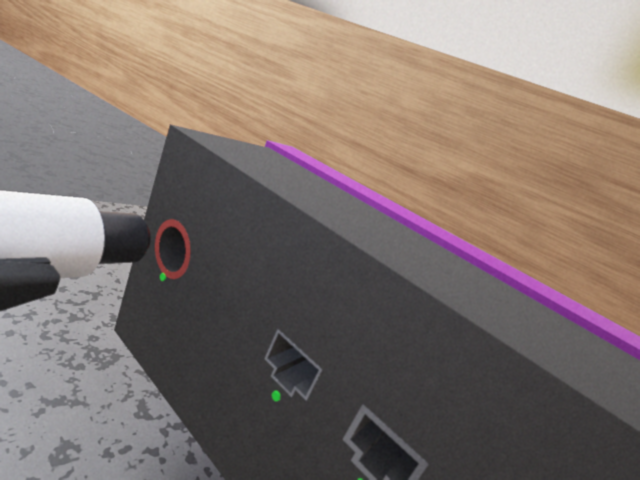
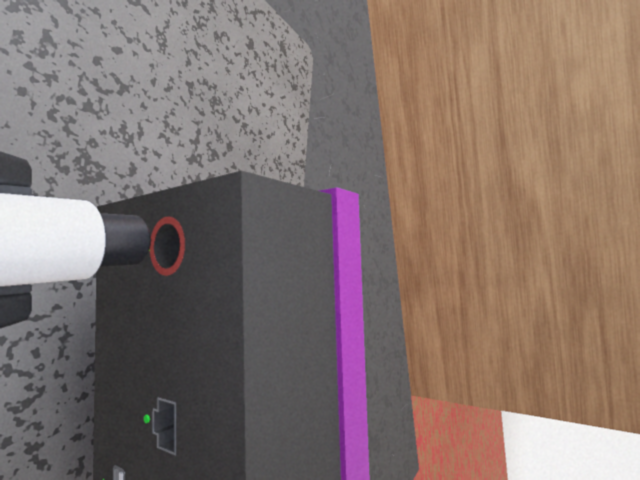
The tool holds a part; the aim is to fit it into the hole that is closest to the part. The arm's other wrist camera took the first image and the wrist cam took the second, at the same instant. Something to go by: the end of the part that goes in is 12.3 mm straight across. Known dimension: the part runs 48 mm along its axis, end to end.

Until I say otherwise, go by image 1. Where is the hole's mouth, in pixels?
(171, 249)
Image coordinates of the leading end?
(139, 238)
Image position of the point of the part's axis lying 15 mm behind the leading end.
(76, 237)
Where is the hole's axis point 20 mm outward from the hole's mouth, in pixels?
(94, 253)
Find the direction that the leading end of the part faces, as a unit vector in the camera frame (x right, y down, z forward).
[0.51, 0.00, 0.86]
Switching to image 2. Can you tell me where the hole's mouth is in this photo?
(166, 245)
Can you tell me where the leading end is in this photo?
(140, 239)
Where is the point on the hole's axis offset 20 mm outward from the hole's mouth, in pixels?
(89, 243)
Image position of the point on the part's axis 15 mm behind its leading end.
(77, 239)
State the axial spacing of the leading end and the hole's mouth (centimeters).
0.94
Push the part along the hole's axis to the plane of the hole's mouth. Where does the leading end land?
(173, 241)
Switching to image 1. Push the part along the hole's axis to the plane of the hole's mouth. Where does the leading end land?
(173, 236)
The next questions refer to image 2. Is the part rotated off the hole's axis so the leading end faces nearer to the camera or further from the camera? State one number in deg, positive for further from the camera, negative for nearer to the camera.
4
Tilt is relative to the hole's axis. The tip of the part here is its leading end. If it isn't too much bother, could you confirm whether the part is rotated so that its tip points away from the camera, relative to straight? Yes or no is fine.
Yes
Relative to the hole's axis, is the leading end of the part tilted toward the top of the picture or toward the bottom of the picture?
up
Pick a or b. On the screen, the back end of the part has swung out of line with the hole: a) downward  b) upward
a
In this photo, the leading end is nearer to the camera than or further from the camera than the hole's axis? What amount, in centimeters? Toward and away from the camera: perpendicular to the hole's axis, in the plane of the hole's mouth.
0.32 cm nearer
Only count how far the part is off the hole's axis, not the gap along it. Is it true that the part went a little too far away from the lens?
No
